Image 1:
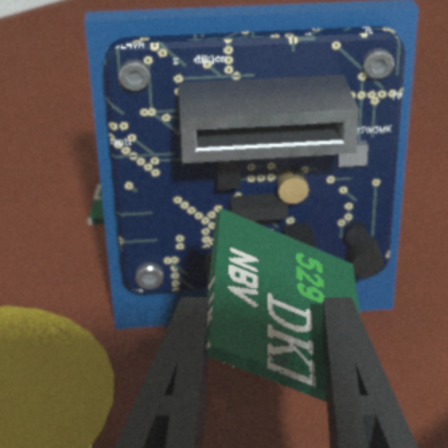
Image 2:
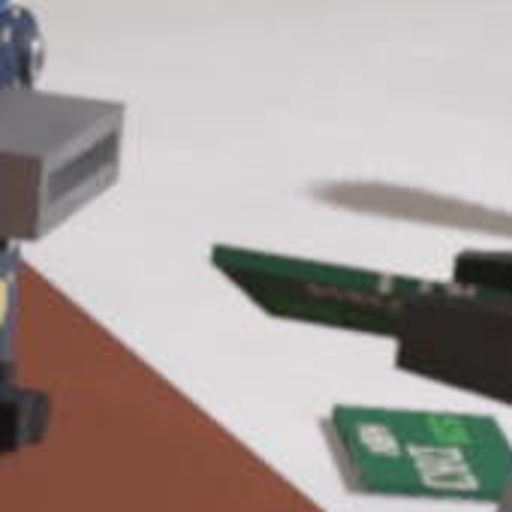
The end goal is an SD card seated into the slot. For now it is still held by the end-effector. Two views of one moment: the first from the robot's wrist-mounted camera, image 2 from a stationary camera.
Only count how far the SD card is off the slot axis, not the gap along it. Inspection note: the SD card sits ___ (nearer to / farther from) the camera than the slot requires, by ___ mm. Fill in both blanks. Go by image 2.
Farther from, 2.7 mm
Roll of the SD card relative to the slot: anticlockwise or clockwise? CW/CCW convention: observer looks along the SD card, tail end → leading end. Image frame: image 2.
Clockwise
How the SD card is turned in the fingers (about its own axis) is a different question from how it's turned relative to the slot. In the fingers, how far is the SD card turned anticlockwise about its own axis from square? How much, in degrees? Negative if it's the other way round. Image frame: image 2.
-27
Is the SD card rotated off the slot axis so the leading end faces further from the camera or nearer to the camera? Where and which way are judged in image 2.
Further
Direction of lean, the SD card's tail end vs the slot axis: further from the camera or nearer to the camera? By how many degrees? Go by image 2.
Nearer, 6°
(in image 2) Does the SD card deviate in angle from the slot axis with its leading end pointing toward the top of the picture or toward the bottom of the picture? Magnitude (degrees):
Up, 1°
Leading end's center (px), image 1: [284, 240]
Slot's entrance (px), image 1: [270, 136]
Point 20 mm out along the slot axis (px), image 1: [285, 199]
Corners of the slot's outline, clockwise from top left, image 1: [196, 130], [343, 123], [342, 141], [197, 149]
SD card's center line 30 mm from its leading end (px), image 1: [288, 371]
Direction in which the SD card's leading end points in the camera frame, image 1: [0.00, -0.45, 0.89]
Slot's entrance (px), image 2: [83, 169]
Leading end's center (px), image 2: [240, 281]
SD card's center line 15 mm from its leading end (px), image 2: [379, 305]
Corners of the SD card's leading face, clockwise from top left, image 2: [212, 242], [270, 298], [266, 317], [207, 262]
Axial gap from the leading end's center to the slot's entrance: 17.9 mm
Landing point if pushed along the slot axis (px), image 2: [76, 254]
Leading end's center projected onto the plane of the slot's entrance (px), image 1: [271, 181]
